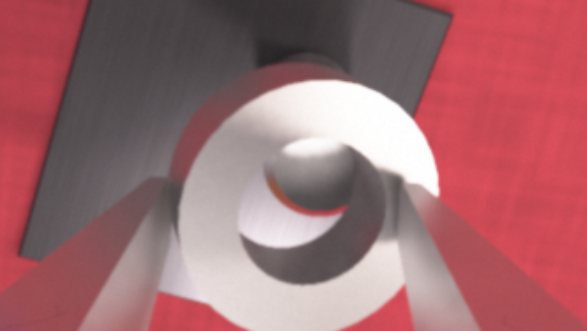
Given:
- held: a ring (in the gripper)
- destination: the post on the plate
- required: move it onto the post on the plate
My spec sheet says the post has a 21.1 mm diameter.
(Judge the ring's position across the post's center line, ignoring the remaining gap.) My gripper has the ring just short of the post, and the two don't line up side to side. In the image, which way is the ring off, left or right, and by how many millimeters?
Left, 6 mm
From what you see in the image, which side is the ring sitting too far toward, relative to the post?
The left
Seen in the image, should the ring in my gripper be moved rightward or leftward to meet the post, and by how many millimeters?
Rightward, 6 mm
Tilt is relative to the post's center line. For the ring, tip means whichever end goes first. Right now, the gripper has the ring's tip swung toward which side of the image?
Left
